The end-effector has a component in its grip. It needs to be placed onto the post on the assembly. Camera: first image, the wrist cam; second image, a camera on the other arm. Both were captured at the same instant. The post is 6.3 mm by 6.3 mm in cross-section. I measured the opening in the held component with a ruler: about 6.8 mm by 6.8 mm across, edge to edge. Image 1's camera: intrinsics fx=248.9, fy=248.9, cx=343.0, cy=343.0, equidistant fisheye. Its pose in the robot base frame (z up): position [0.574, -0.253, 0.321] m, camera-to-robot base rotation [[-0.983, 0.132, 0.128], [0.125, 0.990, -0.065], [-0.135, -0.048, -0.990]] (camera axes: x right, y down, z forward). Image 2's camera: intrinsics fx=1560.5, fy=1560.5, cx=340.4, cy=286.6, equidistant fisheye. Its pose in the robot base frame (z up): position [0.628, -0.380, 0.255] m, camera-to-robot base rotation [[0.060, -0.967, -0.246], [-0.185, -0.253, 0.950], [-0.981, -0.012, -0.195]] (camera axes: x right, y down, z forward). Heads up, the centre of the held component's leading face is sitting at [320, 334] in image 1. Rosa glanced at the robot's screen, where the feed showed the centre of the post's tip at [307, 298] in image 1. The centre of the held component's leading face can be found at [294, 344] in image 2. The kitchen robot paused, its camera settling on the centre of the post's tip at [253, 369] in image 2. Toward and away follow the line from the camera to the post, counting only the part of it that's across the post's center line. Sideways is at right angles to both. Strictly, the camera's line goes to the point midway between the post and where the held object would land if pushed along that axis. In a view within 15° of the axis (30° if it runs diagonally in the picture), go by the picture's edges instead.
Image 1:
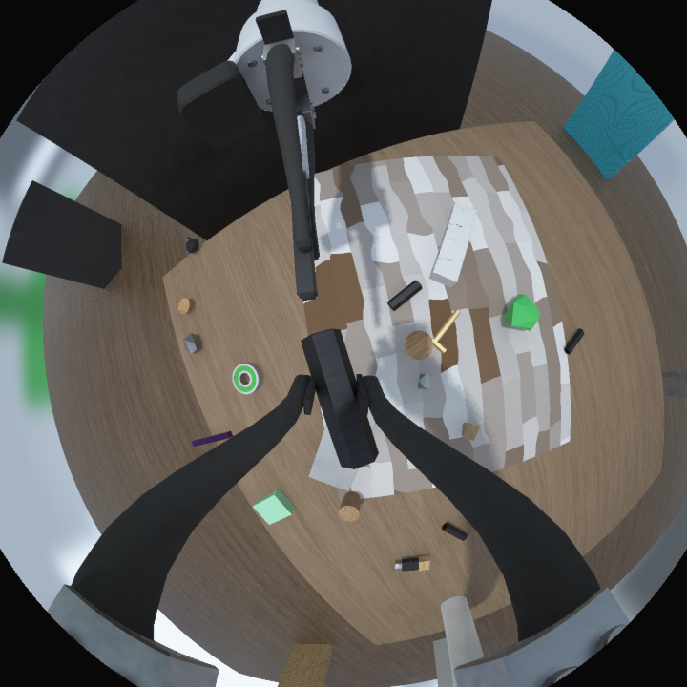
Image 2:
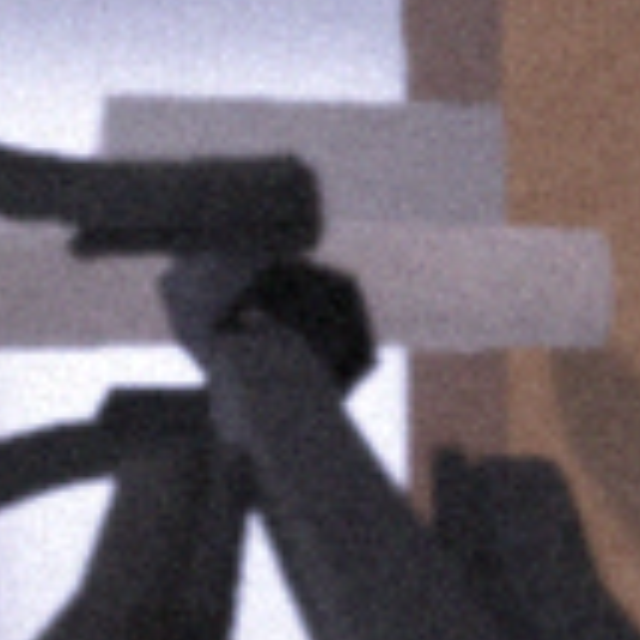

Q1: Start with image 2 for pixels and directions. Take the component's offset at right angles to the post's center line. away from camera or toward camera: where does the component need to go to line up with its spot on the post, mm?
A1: toward camera, 4.5 mm
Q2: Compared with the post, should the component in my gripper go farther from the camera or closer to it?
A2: It should go closer to the camera.
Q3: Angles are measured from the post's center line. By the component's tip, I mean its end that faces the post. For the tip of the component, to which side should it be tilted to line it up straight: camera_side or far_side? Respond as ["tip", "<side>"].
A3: ["tip", "far_side"]
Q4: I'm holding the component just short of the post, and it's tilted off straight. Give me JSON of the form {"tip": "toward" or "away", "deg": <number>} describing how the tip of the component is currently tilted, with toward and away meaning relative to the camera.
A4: {"tip": "toward", "deg": 10}
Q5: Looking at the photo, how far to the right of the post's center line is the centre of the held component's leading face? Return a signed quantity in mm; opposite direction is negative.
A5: 3.6
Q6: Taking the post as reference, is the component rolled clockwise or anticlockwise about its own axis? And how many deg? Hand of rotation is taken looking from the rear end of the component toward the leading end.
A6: 15° clockwise
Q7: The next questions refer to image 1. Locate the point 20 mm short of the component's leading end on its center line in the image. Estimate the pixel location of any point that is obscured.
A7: [336, 387]
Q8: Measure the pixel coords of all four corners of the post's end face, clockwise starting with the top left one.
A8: [299, 298], [313, 295], [316, 299], [302, 301]
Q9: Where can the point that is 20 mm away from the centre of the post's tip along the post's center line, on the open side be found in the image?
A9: [313, 355]
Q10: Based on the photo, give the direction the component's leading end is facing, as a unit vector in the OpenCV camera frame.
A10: [-0.30, -0.95, 0.09]
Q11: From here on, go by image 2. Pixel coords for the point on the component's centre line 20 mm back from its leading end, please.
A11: [258, 320]
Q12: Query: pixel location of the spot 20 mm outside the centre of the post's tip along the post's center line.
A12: [215, 296]
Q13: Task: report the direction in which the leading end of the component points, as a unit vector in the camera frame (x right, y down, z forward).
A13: [0.19, 0.08, -0.98]
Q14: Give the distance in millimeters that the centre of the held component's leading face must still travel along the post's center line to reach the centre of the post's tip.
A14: 12.4 mm
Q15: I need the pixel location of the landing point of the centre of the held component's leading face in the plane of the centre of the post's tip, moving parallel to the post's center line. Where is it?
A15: [326, 394]
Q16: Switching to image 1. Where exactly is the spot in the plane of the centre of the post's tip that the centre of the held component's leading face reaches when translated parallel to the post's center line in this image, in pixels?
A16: [316, 301]
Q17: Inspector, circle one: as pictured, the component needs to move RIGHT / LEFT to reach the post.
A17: Left
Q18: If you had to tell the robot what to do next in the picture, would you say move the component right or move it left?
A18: I'd say move it left.
